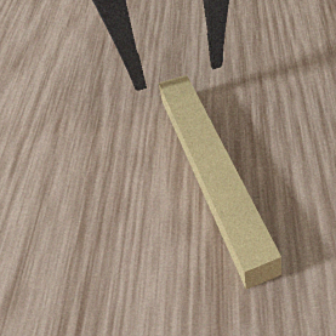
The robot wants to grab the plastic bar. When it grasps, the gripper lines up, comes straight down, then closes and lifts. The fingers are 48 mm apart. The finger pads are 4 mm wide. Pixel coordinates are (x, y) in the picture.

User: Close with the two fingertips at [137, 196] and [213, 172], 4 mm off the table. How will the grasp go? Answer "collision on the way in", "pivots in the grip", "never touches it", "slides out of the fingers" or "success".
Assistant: collision on the way in
